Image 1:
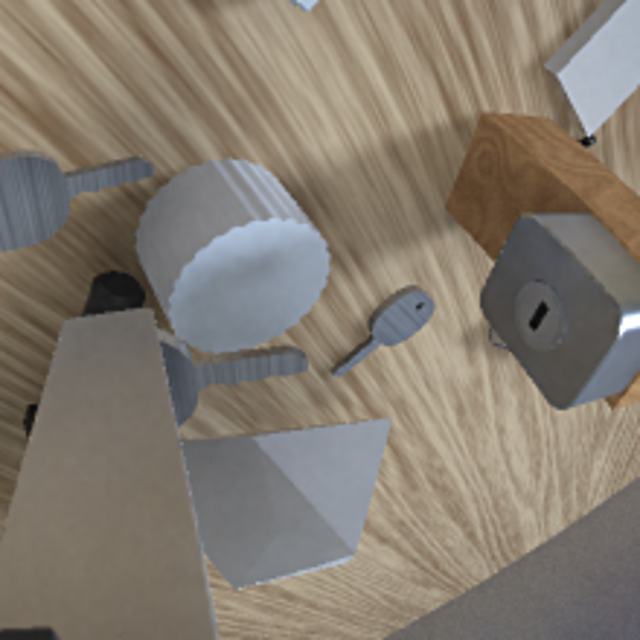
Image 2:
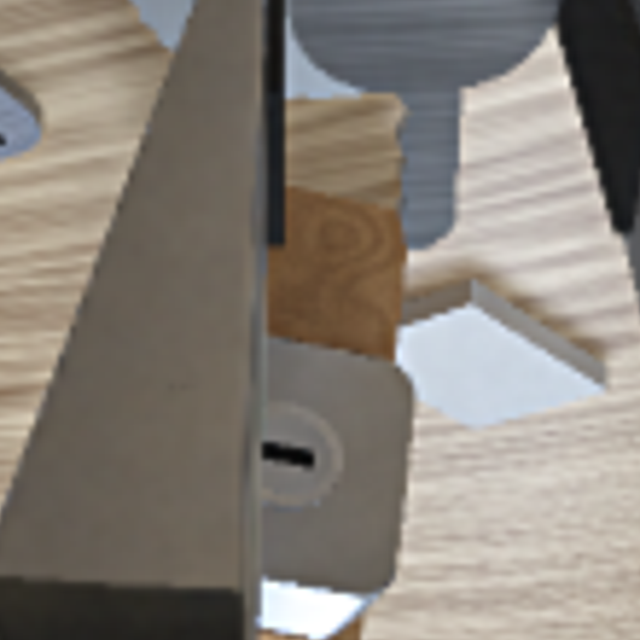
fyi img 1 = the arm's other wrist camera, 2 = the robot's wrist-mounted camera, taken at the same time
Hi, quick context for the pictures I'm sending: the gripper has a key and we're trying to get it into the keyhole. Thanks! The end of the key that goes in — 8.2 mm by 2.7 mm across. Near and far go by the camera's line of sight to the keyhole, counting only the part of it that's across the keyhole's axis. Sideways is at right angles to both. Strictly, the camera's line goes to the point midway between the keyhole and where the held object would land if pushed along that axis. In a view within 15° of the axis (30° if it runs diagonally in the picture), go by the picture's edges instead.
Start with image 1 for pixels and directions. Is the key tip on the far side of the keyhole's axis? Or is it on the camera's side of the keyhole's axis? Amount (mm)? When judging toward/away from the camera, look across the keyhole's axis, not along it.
0.9 mm to the camera's side
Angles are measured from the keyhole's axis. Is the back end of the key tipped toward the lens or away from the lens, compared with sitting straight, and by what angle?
Away from the lens, 21°
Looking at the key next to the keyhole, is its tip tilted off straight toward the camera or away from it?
Its tip is tilted off toward the camera.
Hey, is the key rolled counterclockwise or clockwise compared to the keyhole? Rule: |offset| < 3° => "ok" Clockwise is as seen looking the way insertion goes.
Counterclockwise
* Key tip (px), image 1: [306, 361]
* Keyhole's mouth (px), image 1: [538, 316]
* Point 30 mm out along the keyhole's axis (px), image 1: [458, 330]
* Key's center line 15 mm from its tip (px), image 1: [235, 371]
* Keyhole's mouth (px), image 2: [286, 454]
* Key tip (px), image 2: [416, 241]
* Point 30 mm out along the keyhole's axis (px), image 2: [330, 381]
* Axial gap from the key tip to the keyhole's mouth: 73.1 mm
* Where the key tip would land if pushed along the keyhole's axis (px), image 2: [286, 462]
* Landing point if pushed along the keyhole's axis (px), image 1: [541, 319]
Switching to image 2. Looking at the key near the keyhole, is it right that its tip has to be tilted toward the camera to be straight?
No
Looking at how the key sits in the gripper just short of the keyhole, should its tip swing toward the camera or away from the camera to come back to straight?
Its tip should swing 10° away from the camera.
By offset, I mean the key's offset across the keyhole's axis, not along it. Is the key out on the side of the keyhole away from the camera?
No
